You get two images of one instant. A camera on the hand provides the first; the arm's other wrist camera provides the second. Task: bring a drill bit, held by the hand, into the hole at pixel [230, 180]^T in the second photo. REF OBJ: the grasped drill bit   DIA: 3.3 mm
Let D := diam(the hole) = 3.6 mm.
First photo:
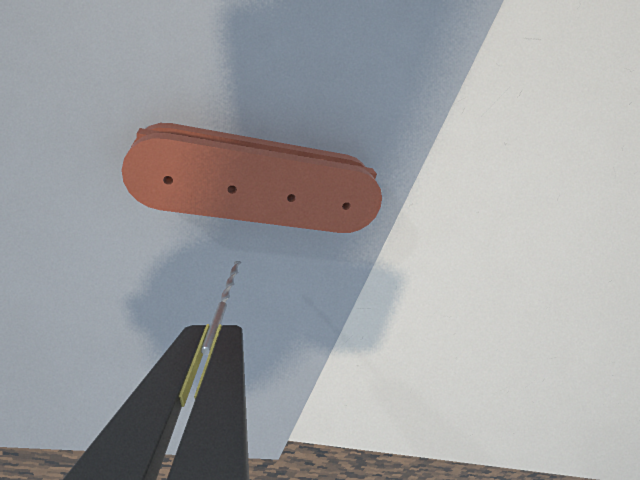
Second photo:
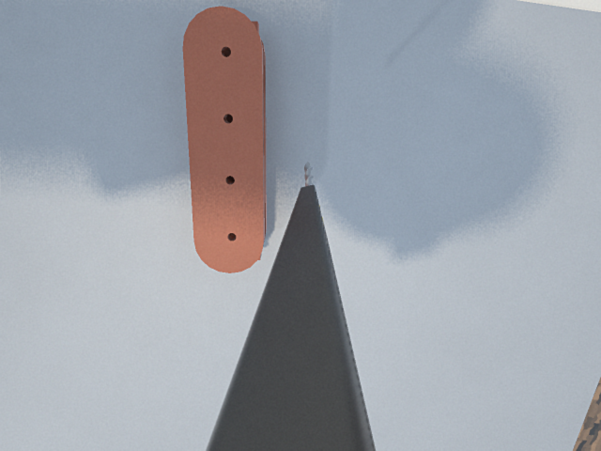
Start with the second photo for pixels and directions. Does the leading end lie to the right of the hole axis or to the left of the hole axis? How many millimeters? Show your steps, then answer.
Leading end at (308, 165), hole at (230, 180)
Gap along the axis ≈ 4.1 mm
Pushed straight in, it lands at (308, 164)
Its miss has a component of 78.2 px to the right
Scale that way ≈ 2.51 px/mm
Offset = 78.2 / 2.51 = 31.2 mm
Answer: 31.2 mm right
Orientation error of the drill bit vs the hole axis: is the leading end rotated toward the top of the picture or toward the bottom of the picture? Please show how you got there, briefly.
Leading end at (308, 165)
10 mm back along its center line: (309, 175)
If it were straight, that would be at (309, 169)
The difference has a component of 5.6 px toward the bottom of the picture
At about 2.74 px/mm, that's 5.6 / 2.74 = 2.0 mm
Its back end leans asin(2.0 / 10) = 12° that way, so its leading end points toward the top of the picture
Answer: up
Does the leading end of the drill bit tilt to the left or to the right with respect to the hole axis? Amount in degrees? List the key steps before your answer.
Leading end at (308, 165)
10 mm back along its center line: (309, 175)
If it were straight, that would be at (309, 169)
The difference has a component of 0.3 px to the left
At about 2.75 px/mm, that's 0.3 / 2.75 = 0.1 mm
Its back end leans asin(0.1 / 10) = 1° that way, so its leading end points to the right
Answer: 1° right
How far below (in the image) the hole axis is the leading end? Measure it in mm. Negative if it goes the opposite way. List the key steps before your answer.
Leading end at (308, 165), hole at (230, 180)
Gap along the axis ≈ 4.1 mm
Pushed straight in, it lands at (308, 164)
Its miss has a component of 15.8 px toward the top of the picture
Scale that way ≈ 2.5 px/mm
Offset = 15.8 / 2.5 = 6.3 mm
Answer: -6.3
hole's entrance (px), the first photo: (232, 189)
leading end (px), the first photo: (237, 262)
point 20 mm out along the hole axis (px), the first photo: (232, 213)
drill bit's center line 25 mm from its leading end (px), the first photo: (225, 297)
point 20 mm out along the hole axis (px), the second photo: (221, 190)
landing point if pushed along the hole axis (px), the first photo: (237, 257)
